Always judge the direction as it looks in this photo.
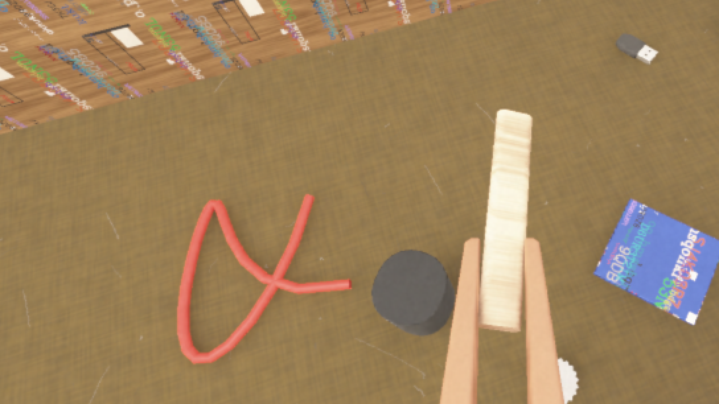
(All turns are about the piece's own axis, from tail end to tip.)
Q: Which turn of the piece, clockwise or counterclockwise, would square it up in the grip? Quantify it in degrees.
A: Counterclockwise, 14°
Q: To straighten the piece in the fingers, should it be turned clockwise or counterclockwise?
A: Counterclockwise
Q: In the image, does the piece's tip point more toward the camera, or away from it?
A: Away
